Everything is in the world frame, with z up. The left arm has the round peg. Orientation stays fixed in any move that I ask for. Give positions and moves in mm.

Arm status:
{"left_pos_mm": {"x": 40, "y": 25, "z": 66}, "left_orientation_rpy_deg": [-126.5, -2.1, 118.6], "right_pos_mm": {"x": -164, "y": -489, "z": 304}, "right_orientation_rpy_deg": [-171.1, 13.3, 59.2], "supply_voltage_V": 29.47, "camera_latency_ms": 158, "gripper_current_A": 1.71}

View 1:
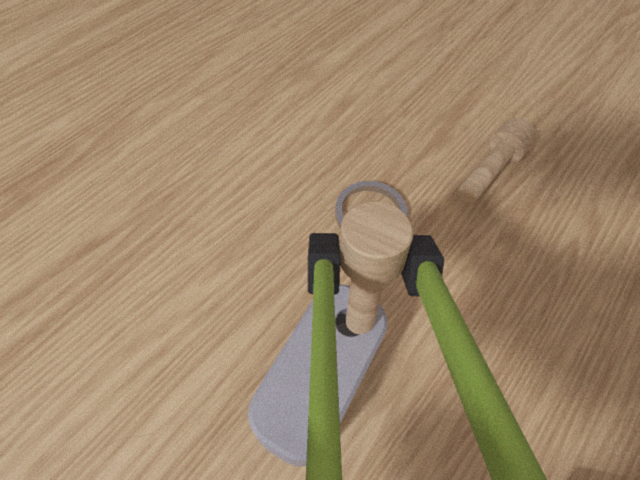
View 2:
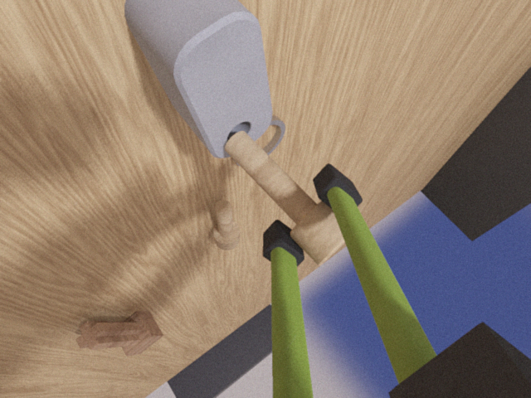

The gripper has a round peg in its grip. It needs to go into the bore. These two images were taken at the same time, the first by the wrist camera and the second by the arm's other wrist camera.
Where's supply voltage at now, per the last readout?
29.47 V
